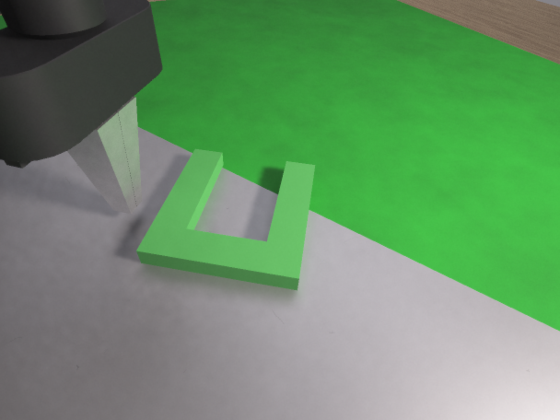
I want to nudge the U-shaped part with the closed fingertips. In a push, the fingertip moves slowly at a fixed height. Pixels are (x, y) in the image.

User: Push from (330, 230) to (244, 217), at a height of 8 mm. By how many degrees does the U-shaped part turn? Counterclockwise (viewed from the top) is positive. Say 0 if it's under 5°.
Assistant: 0

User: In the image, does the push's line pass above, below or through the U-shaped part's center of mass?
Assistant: Through it

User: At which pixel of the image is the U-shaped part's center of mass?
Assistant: (235, 216)
